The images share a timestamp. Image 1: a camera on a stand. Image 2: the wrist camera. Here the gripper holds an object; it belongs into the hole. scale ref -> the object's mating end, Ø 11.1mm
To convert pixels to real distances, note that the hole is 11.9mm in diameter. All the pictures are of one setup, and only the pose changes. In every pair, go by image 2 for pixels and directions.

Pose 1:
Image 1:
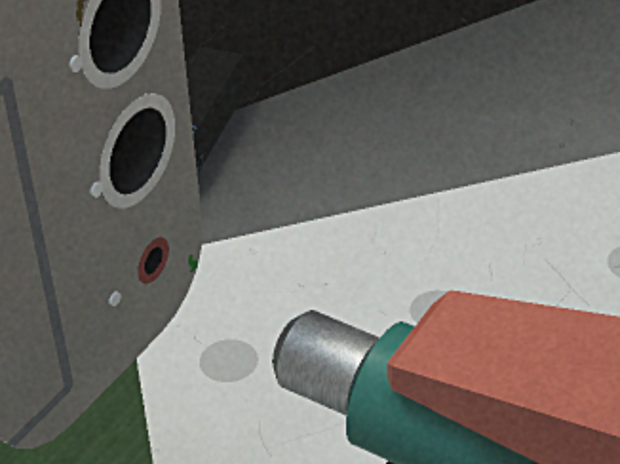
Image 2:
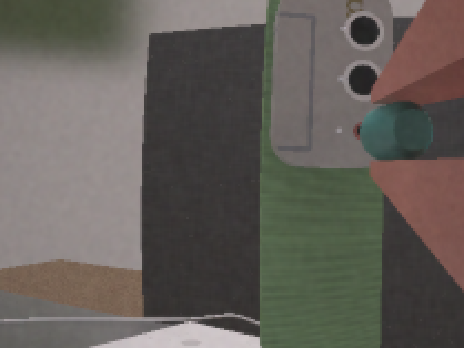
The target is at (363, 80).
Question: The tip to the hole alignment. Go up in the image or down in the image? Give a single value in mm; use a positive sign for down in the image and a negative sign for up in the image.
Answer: -22
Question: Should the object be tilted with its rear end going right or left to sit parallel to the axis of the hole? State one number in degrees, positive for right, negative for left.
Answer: -2
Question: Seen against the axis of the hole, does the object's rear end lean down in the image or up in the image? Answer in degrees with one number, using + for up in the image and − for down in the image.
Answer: -1
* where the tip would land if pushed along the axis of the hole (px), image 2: (358, 139)
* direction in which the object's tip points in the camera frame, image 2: [-0.29, 0.02, 0.96]

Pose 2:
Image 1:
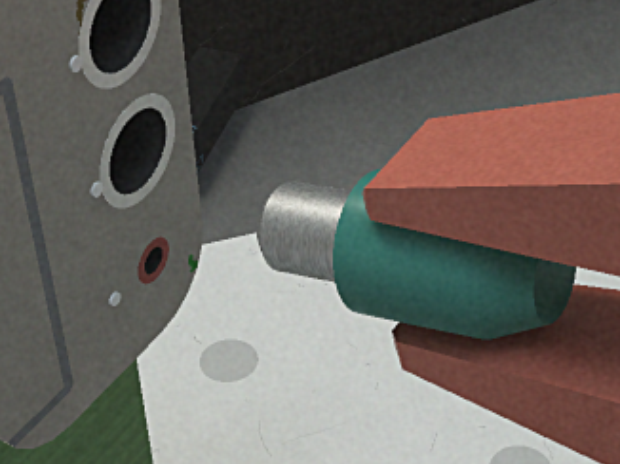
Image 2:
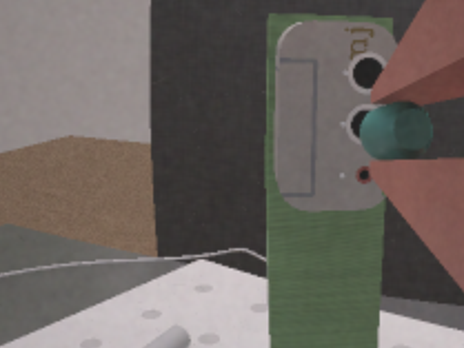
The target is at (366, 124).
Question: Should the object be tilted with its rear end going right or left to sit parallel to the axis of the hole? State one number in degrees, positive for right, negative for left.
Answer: -3
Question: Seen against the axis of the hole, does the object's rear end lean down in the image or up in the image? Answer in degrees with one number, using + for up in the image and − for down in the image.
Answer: 13
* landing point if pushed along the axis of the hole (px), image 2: (359, 124)
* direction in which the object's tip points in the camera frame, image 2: [-0.29, 0.02, 0.96]
